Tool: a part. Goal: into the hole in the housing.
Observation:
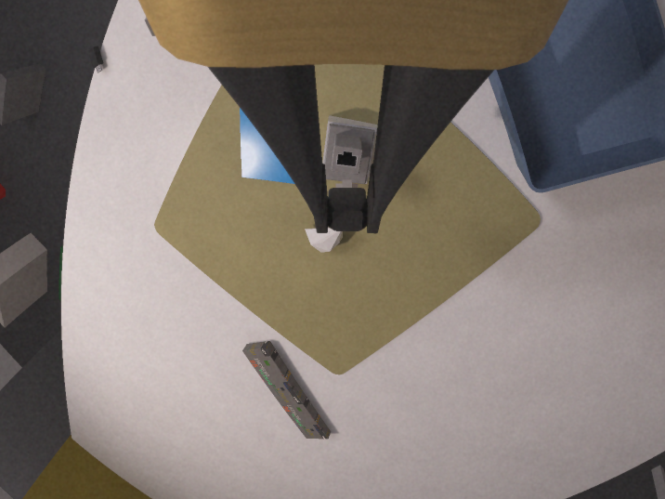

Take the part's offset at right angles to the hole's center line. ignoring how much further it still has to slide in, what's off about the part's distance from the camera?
it's too far
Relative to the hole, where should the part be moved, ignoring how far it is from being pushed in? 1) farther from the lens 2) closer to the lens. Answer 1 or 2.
2
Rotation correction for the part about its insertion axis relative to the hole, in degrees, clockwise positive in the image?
+8
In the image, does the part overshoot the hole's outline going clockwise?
No.
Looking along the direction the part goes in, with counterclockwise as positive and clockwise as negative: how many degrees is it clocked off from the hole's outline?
8°
